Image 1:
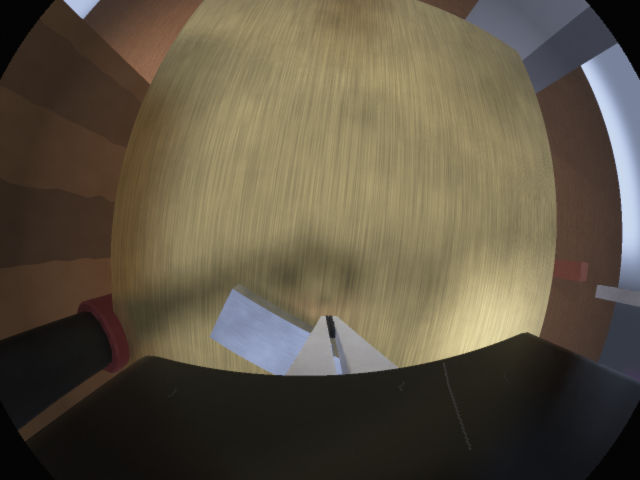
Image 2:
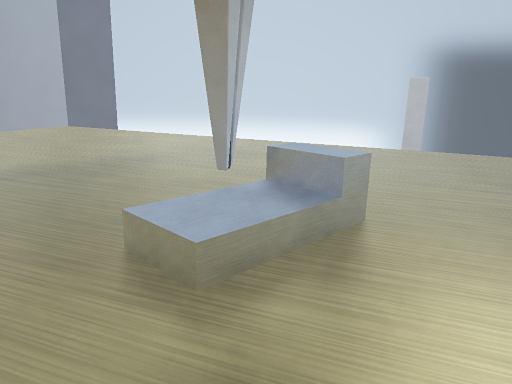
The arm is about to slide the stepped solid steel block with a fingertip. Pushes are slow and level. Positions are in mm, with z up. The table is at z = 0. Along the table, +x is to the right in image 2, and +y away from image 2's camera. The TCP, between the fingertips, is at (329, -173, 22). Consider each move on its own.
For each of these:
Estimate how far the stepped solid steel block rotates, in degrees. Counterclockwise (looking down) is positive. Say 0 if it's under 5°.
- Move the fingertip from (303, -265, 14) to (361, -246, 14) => 28
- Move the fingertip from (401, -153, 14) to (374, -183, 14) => 0
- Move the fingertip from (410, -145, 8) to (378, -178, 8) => 0
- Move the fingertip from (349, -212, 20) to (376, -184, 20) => 0
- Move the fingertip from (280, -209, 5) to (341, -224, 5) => 30
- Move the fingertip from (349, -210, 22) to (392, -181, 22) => 0
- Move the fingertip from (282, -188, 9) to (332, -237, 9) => 28
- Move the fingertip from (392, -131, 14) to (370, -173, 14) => 0
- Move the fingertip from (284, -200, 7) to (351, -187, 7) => -10
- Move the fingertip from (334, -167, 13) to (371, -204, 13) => -31
